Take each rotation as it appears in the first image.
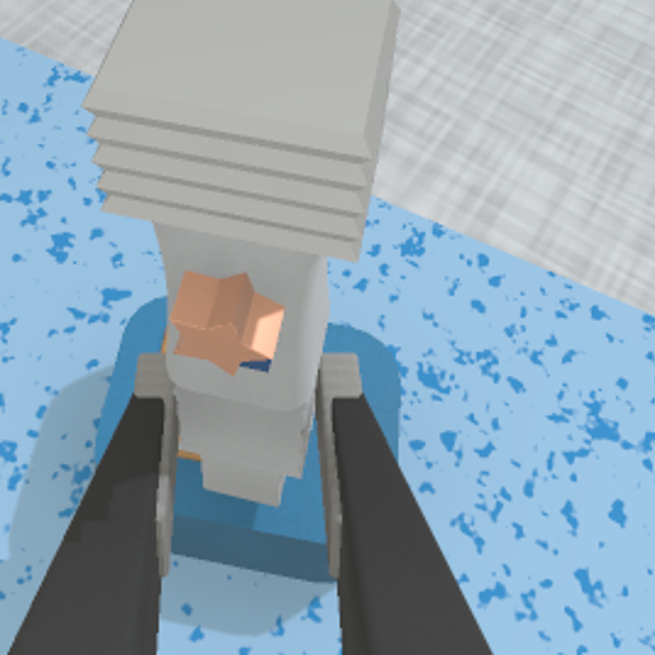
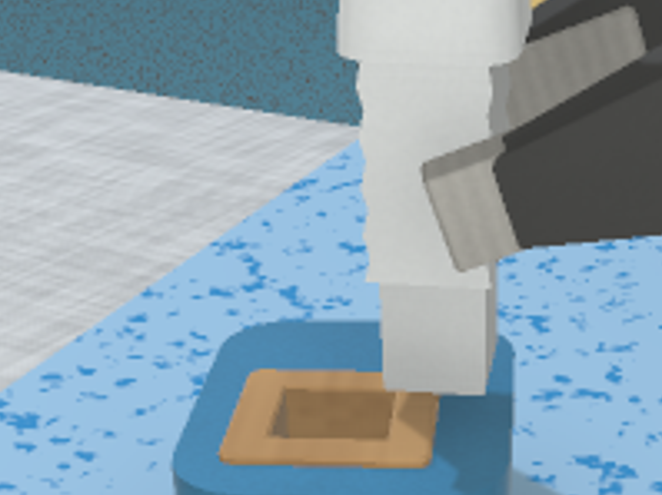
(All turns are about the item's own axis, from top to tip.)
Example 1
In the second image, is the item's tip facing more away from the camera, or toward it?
Away
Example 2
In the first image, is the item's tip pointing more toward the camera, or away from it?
Away
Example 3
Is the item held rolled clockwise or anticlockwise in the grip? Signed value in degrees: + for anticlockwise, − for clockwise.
-14
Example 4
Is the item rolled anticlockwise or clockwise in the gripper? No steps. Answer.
Clockwise
